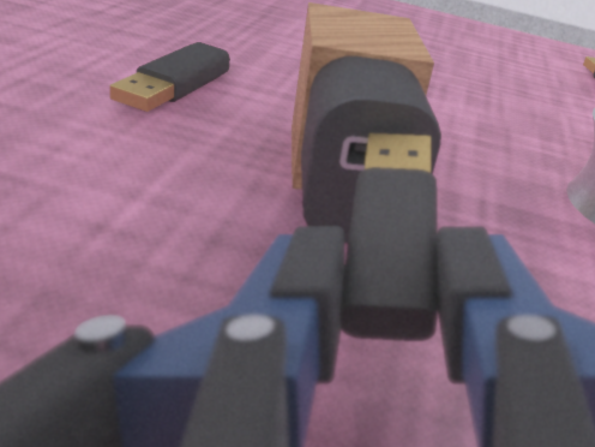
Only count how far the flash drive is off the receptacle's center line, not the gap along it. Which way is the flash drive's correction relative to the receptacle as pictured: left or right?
Left

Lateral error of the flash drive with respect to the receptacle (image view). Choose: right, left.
Right

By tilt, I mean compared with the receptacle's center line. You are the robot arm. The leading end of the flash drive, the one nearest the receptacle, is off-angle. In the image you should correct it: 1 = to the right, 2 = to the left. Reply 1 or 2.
2

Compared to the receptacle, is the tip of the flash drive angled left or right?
Right.

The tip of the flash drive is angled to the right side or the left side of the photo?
It is angled to the right side.

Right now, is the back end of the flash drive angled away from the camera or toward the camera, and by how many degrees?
Away from the camera, 7 degrees

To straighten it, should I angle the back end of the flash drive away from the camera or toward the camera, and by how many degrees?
Toward the camera, 7 degrees

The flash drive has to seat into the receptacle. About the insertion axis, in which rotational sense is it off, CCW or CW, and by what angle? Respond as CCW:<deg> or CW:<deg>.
CCW:11

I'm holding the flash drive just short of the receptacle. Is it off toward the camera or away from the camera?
It's off toward the camera.

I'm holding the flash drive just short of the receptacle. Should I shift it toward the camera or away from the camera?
I should shift it away from the camera.

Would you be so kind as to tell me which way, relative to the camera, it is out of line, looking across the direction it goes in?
Toward the camera
